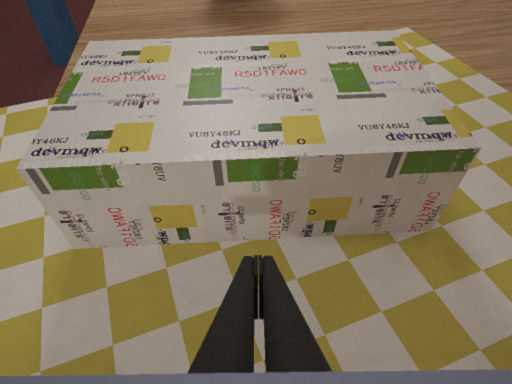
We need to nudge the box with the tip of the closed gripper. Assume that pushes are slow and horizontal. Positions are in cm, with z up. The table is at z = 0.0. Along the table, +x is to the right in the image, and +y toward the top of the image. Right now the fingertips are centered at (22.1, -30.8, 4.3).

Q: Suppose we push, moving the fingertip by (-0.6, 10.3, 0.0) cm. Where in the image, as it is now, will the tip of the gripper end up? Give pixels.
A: (247, 109)

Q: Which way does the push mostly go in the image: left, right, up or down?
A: up

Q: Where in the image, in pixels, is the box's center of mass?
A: (249, 129)

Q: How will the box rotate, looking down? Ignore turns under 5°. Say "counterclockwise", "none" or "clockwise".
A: none
